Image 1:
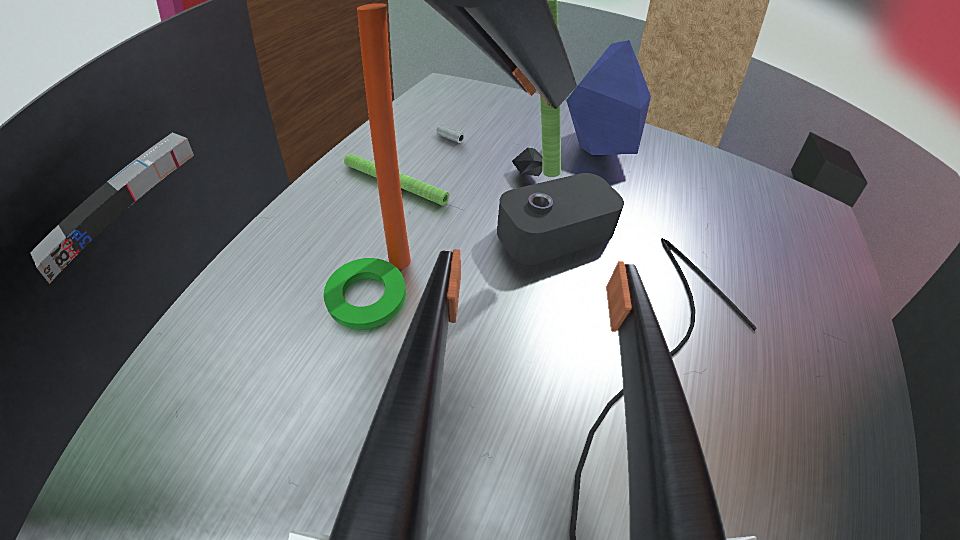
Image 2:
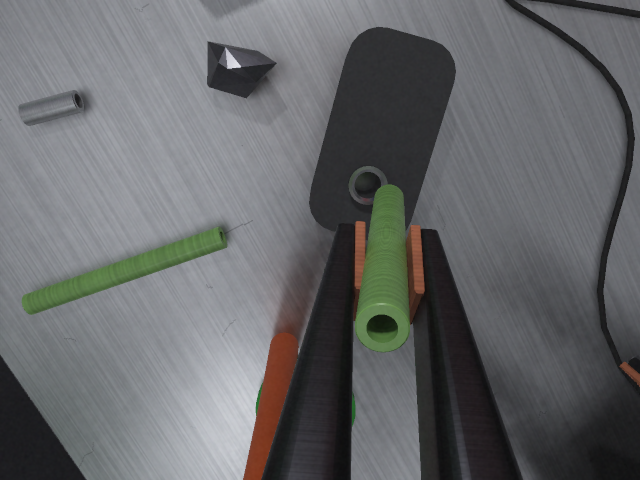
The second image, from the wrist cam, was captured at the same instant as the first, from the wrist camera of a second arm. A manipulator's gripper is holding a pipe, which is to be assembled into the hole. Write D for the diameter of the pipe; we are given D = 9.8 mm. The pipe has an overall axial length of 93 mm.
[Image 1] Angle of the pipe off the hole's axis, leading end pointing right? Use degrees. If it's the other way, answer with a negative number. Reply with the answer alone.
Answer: 9.1

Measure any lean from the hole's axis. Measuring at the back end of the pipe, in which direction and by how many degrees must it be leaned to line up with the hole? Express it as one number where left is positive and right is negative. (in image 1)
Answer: -9.1°

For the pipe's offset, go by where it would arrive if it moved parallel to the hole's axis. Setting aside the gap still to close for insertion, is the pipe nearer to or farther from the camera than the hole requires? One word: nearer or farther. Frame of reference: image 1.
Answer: nearer

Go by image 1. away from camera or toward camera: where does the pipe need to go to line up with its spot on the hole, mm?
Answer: away from camera, 4.2 mm

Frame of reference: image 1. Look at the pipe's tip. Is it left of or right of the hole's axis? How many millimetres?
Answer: 3.2 mm right

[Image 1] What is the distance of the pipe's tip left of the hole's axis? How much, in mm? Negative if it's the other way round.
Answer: -3.2
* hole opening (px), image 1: (540, 200)
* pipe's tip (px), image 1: (551, 172)
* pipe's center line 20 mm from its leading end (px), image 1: (551, 140)
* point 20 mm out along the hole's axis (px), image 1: (545, 172)
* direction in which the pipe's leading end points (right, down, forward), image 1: [0.11, 0.68, 0.72]
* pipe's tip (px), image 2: (389, 198)
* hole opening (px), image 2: (368, 185)
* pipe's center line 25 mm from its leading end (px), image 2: (387, 219)
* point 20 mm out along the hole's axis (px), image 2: (372, 193)
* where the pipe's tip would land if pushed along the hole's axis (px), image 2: (381, 189)
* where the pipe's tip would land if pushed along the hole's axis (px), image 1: (545, 205)

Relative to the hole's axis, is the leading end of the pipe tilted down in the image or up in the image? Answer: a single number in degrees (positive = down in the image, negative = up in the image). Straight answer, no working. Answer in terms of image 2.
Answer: -5.7

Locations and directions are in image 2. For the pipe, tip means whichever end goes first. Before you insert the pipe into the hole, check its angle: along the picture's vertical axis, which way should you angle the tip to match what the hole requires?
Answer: Down
